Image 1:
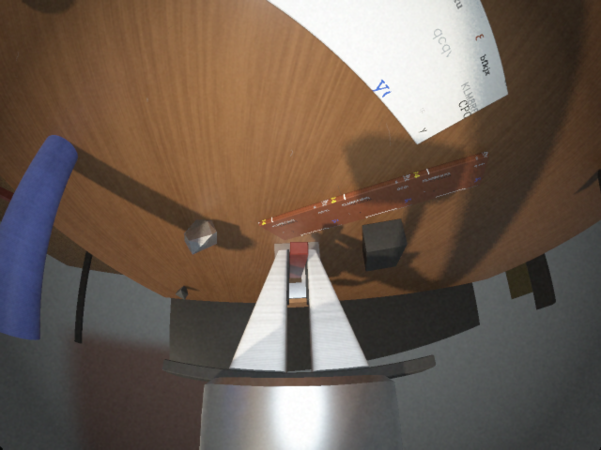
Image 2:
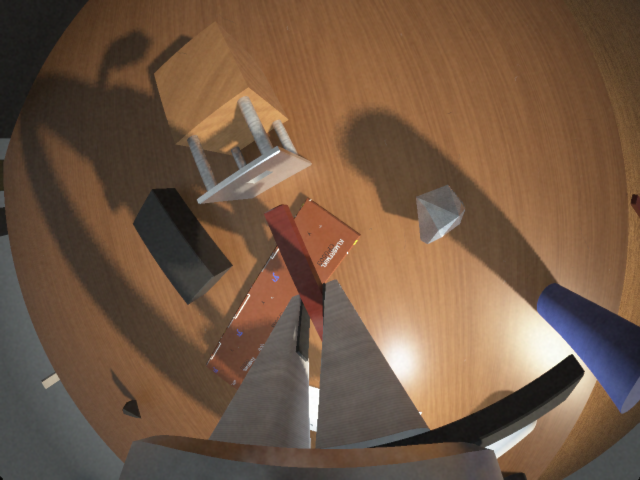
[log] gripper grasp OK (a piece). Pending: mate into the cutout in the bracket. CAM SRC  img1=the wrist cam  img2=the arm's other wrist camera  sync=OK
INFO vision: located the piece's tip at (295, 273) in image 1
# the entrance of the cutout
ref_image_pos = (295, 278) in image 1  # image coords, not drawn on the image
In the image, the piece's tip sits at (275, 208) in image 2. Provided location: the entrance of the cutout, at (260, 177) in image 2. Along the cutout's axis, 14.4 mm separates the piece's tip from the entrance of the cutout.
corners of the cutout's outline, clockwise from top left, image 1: (288, 273), (301, 273), (301, 282), (289, 283)
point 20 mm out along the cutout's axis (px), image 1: (295, 272)
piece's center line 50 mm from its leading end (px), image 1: (297, 256)
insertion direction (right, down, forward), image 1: [-0.01, 0.45, 0.89]
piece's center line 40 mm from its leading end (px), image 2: (314, 297)
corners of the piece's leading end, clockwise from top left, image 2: (264, 212), (281, 204), (285, 204), (269, 212)
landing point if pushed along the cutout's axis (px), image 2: (260, 177)
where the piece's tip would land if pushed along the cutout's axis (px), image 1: (295, 277)
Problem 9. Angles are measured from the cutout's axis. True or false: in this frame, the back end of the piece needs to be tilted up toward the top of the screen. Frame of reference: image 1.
True
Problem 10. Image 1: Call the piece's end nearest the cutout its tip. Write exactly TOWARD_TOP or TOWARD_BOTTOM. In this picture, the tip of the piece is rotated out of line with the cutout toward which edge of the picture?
TOWARD_TOP
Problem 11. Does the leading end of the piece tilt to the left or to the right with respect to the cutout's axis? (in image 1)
left
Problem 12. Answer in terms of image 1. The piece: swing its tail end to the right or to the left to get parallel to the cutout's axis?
left
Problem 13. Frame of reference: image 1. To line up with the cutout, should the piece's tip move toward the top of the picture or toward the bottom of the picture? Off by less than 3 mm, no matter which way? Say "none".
none
